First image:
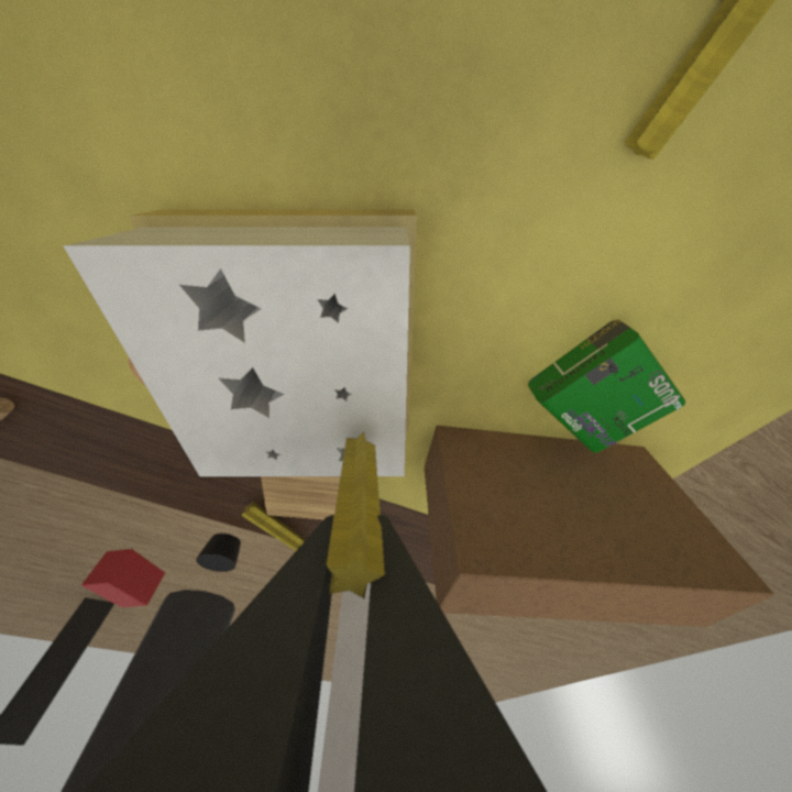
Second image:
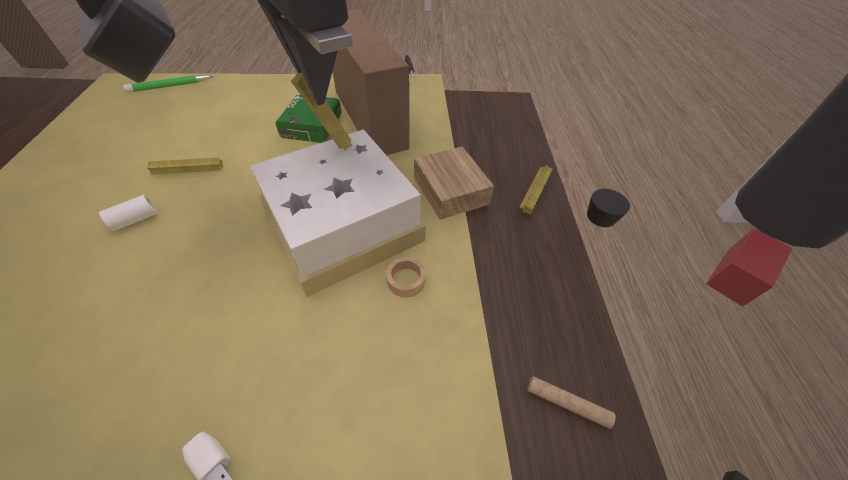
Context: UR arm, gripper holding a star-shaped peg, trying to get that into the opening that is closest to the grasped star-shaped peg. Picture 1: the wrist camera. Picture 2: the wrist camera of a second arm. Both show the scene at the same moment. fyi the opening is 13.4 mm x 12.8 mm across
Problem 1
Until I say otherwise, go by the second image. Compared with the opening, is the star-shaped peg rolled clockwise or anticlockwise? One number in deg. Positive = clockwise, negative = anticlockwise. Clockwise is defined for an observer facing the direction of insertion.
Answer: 0

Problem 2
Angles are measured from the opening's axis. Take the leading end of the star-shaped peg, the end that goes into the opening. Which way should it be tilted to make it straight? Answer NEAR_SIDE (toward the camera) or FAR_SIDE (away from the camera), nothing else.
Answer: NEAR_SIDE

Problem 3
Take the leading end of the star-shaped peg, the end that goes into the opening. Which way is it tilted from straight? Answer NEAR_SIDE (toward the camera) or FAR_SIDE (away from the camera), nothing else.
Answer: FAR_SIDE

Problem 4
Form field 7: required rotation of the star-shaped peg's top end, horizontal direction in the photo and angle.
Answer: Right, 21°

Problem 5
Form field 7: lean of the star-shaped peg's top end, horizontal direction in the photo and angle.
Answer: Left, 21°

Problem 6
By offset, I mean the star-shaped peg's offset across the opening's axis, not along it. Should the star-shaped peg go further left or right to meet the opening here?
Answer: right

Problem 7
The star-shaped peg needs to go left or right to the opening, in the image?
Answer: Right
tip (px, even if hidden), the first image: [359, 445]
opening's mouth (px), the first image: [350, 454]
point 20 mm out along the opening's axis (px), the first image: [344, 496]
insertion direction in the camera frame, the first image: [0.00, -0.60, 0.80]
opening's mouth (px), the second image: [360, 148]
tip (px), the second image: [346, 145]
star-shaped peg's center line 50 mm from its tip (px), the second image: [309, 91]
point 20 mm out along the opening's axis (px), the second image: [357, 126]
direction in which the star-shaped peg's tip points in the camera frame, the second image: [0.32, 0.50, 0.80]
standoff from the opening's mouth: 3.2 mm
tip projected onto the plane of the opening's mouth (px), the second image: [347, 149]
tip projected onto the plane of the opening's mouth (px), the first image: [360, 439]

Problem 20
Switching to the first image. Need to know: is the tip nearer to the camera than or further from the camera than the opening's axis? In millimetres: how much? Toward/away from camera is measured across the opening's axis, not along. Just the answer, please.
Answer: nearer, 9.7 mm

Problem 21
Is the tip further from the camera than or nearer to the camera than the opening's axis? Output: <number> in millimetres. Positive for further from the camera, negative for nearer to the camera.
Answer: -9.7
